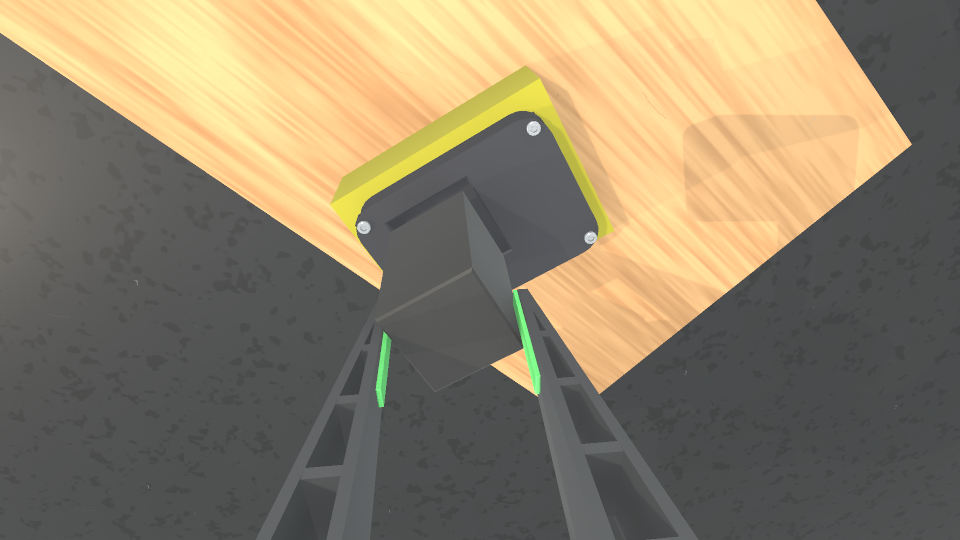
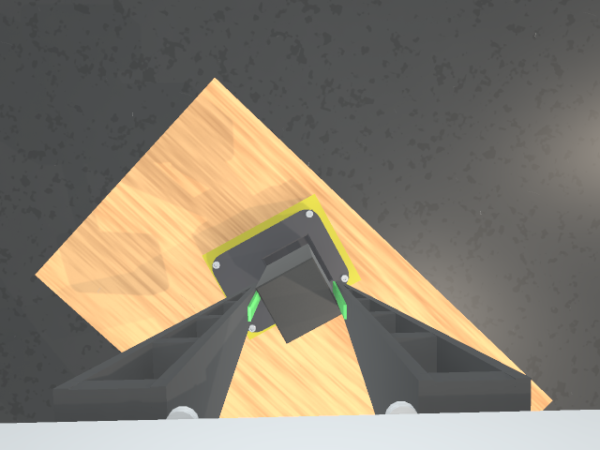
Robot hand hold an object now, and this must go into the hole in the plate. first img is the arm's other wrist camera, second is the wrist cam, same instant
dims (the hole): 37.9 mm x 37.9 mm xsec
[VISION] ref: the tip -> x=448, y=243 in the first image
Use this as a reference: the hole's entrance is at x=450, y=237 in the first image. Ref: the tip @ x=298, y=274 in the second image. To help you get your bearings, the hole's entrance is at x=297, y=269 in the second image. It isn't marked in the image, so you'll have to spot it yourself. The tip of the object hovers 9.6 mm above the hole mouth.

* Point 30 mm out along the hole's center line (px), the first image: x=452, y=271
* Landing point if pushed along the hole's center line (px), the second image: x=298, y=271
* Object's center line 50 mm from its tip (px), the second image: x=299, y=294
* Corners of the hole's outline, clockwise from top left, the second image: x=263, y=259, x=307, y=235, x=331, y=279, x=287, y=302
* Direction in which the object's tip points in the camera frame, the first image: [-0.06, -0.48, 0.88]
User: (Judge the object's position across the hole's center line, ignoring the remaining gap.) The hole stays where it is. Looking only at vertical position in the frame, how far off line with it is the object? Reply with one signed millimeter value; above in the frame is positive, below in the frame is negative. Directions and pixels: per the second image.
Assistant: -1.9 mm
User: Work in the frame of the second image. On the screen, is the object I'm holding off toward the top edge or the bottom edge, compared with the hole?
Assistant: bottom
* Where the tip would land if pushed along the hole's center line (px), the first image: x=447, y=233
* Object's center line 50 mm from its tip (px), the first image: x=451, y=311
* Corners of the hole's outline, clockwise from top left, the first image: x=387, y=224, x=466, y=178, x=510, y=249, x=436, y=289
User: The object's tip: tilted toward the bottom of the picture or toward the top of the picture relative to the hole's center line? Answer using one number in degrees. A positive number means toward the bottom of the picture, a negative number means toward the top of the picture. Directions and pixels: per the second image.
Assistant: 0
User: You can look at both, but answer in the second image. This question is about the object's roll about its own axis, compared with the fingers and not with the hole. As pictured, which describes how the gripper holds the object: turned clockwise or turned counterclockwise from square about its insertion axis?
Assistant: It's held turned counterclockwise from square.
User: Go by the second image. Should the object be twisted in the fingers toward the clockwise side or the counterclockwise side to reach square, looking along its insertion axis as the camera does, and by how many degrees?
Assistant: the clockwise side, 27 degrees
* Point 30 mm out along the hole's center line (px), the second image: x=297, y=278
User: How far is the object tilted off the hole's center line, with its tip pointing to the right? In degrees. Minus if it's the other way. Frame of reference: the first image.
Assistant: 0
